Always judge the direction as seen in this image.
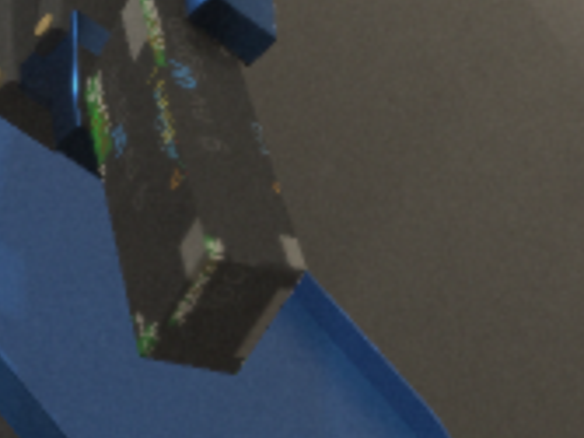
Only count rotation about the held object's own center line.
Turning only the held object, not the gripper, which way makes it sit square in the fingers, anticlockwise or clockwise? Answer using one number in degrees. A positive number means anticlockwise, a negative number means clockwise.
-17
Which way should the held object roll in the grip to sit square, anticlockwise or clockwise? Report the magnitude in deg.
clockwise, 17°
